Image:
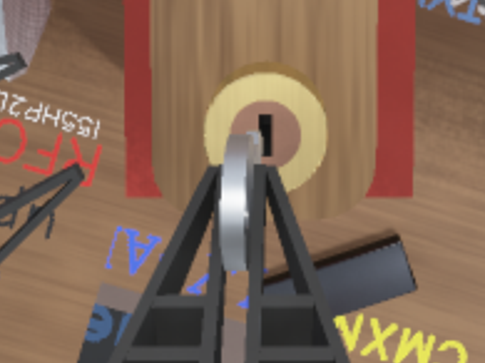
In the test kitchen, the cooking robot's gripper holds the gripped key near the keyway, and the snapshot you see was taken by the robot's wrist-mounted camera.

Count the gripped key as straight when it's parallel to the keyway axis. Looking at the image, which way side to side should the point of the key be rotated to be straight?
Left
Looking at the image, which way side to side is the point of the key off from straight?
Right
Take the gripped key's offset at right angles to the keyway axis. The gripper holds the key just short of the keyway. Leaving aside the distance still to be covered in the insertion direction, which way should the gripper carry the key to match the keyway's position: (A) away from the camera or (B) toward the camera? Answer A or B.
A
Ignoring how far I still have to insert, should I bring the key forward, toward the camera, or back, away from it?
I should bring it back.
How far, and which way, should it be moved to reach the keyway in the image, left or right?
1.6 mm right
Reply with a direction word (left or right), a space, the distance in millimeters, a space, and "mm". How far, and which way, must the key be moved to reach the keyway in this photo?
right 1.6 mm
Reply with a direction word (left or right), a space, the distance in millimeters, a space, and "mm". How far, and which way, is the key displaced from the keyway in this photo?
left 1.6 mm
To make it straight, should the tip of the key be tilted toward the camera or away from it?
The tip should be tilted 3° toward the camera.
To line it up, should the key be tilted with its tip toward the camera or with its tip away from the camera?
Tilt it 3° with its tip toward the camera.
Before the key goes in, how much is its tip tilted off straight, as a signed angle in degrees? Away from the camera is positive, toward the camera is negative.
+3°
